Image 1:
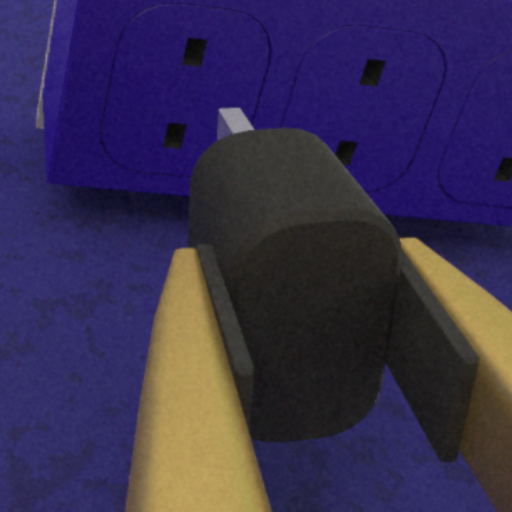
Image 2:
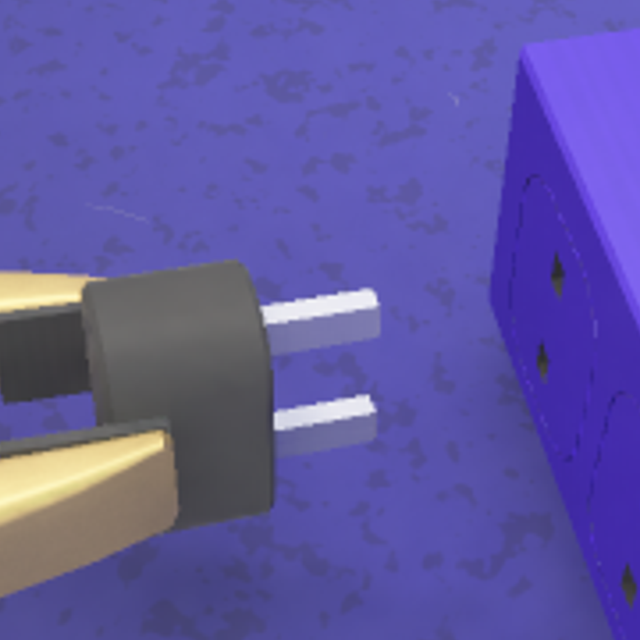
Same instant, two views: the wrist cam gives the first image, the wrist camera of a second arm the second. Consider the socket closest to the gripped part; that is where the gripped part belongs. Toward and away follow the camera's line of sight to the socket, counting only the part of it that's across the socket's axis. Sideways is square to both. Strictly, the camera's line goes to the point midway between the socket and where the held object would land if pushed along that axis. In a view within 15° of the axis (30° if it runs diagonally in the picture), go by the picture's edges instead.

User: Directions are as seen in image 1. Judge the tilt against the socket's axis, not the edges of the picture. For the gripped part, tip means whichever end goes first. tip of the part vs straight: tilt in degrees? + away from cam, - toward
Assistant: +2°
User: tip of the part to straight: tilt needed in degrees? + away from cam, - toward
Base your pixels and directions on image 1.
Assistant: -2°
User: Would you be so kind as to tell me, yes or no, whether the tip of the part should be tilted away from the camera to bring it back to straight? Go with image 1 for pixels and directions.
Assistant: No
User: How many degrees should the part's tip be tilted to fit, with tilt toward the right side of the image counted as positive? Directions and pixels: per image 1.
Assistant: 3°
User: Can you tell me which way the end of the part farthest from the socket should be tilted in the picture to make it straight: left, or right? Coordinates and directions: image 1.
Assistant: Left
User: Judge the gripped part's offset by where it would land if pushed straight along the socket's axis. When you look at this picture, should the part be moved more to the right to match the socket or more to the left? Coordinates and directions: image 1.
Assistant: left
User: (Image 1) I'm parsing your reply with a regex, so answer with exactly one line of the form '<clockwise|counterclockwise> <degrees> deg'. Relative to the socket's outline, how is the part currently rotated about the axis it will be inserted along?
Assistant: counterclockwise 10 deg
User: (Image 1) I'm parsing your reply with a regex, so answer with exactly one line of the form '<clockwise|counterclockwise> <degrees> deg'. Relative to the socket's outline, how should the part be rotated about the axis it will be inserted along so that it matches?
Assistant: clockwise 10 deg
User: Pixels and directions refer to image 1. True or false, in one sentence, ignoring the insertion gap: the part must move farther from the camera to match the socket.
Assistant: False, it must not move farther from the camera.
